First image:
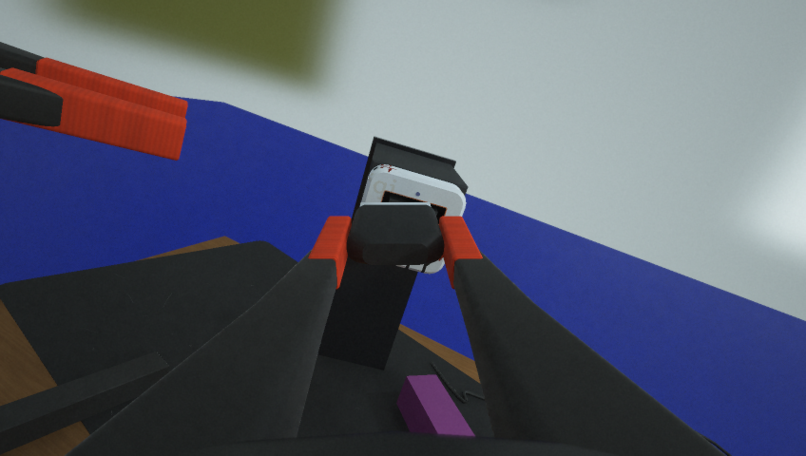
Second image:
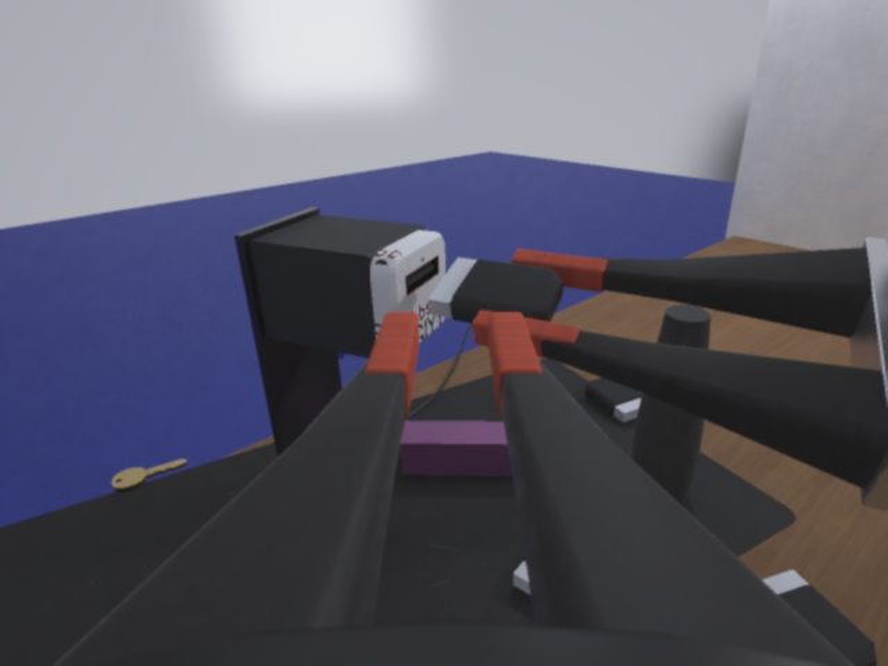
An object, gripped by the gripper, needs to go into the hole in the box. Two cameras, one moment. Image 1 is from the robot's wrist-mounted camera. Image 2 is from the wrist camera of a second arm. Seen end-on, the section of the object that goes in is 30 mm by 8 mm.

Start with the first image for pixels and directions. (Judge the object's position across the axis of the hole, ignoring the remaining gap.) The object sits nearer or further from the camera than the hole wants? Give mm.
Nearer, 4 mm.
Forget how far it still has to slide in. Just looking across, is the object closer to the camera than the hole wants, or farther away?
closer
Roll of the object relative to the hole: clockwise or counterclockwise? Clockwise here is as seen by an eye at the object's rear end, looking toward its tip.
Counterclockwise
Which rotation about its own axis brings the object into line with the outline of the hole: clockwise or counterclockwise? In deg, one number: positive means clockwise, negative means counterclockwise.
16
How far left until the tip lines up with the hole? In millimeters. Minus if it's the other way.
-8
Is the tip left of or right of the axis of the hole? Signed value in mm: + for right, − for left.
-8
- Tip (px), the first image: (395, 210)
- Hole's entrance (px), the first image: (413, 207)
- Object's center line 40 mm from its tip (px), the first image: (395, 245)
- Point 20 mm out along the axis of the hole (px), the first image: (415, 221)
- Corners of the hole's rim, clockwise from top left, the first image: (384, 190), (446, 208), (440, 224), (380, 207)
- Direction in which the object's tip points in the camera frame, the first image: [0.00, -0.35, 0.94]
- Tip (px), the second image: (444, 285)
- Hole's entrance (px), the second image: (423, 274)
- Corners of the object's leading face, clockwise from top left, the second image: (457, 257), (460, 272), (430, 314), (427, 299)
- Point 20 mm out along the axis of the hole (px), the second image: (464, 280)
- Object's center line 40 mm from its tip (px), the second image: (537, 299)
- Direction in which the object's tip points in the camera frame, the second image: [-0.90, -0.18, 0.39]
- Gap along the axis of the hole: 15 mm
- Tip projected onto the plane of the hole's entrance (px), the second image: (412, 280)
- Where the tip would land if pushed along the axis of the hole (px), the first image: (395, 201)
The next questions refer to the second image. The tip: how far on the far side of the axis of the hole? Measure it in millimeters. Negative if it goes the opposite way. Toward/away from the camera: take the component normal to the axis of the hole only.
-9
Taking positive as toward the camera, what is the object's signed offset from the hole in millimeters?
+9 mm
